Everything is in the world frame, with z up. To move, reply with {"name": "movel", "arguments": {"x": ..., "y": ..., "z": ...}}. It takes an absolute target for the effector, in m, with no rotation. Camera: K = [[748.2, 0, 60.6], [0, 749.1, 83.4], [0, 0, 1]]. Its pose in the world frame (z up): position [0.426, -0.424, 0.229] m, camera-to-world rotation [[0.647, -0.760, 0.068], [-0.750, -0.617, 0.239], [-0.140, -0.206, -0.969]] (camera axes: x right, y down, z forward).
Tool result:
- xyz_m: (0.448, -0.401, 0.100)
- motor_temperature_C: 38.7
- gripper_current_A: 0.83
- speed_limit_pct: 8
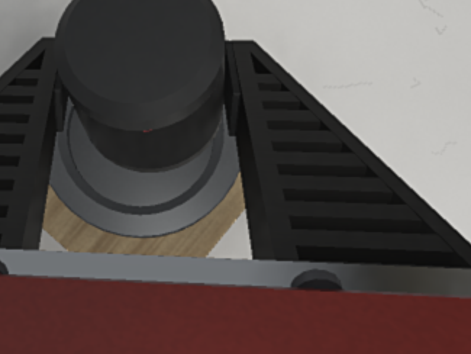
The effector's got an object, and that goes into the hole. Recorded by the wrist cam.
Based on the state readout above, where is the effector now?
(0.448, -0.401, 0.100)
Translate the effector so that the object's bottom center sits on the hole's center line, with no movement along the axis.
{"name": "movel", "arguments": {"x": 0.446, "y": -0.398, "z": 0.100}}
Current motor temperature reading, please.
38.7 C
